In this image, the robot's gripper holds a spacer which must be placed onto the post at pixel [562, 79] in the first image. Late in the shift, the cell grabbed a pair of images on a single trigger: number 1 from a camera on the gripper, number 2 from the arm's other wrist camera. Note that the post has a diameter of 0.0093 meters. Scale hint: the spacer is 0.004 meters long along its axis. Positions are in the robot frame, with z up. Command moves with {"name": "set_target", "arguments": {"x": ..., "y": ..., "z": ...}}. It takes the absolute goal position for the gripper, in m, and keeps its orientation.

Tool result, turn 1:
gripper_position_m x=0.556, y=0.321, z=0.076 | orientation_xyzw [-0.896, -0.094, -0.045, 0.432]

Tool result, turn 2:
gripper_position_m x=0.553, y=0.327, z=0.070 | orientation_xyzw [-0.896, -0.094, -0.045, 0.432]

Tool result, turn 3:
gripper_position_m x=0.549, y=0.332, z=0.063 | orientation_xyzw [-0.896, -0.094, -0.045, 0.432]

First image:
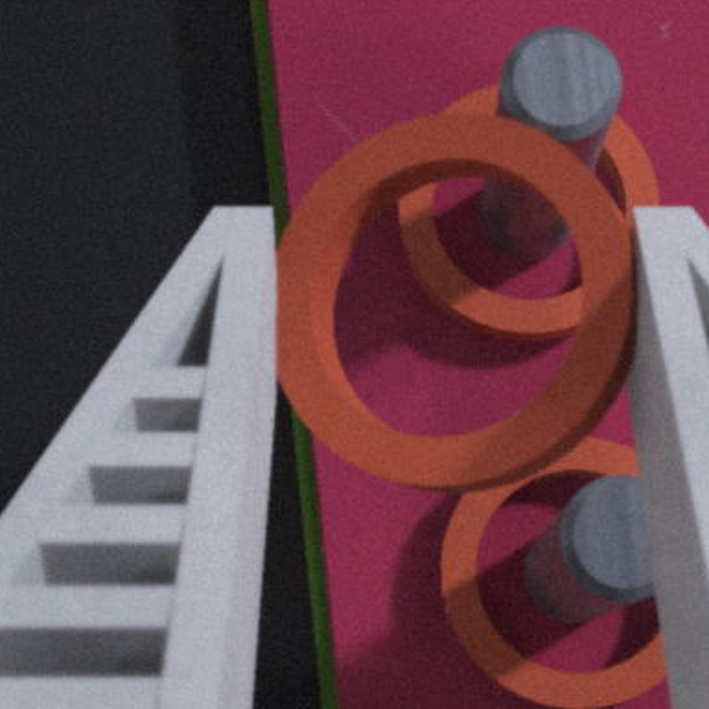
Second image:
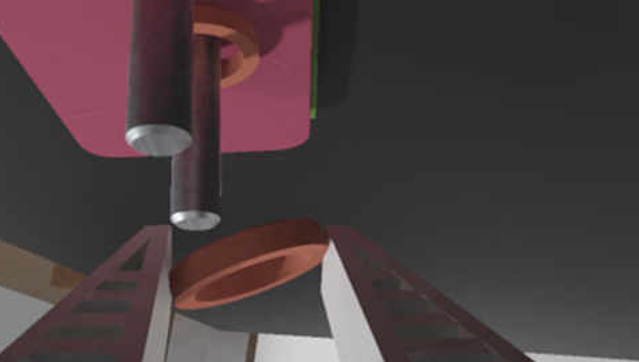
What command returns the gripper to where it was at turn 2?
{"name": "set_target", "arguments": {"x": 0.553, "y": 0.327, "z": 0.070}}
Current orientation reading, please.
[-0.896, -0.094, -0.045, 0.432]
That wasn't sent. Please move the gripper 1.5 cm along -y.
{"name": "set_target", "arguments": {"x": 0.549, "y": 0.317, "z": 0.063}}
